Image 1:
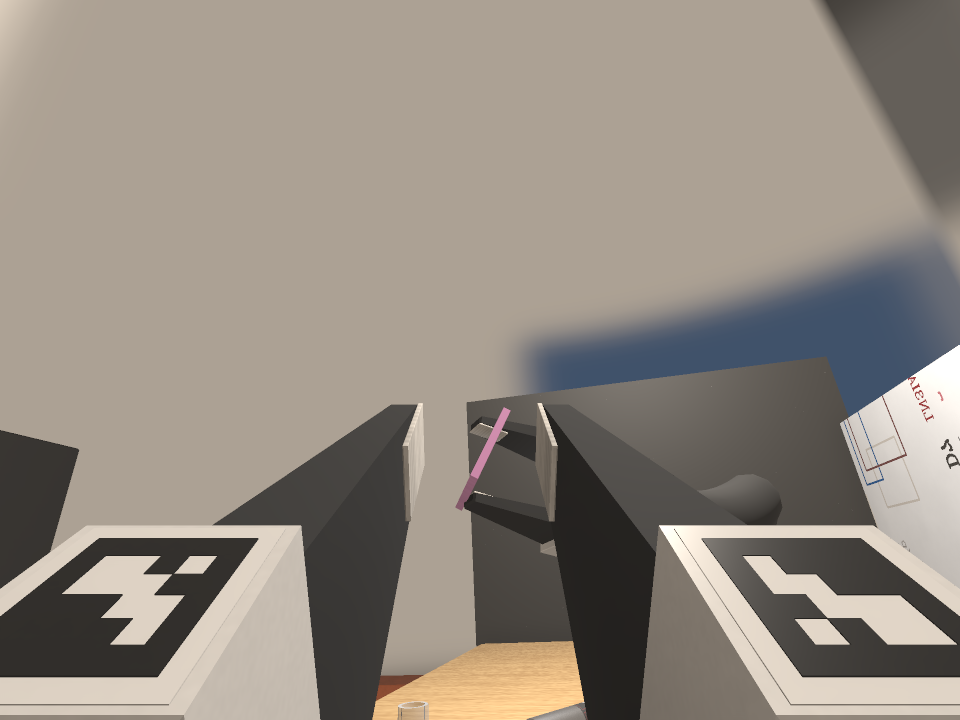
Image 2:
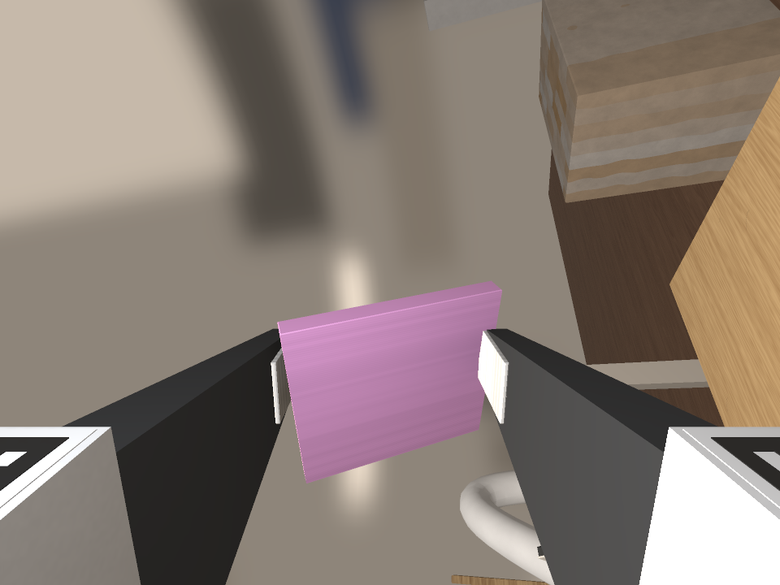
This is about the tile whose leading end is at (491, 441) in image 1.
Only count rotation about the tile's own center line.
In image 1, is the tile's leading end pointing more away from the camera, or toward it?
toward
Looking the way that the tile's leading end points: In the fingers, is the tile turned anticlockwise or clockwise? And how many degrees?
anticlockwise, 20°
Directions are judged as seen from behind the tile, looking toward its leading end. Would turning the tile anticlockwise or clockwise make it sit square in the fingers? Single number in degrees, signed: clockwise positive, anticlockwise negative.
20
